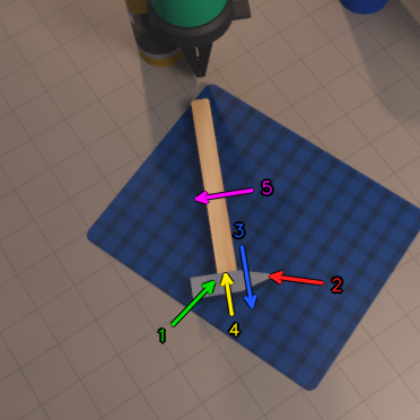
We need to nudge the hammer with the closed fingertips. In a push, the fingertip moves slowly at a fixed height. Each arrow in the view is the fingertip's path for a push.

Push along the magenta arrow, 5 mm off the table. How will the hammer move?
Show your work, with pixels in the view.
The push goes from (251, 190) to (197, 198).
In the view, it goes mostly left.
The center of mass is at (224, 271).
The push's line passes above the center of mass.
Pushing left, above the center of mass, turns it counterclockwise.
Answer: It slides, and turns counterclockwise by about 20° (seen from above).
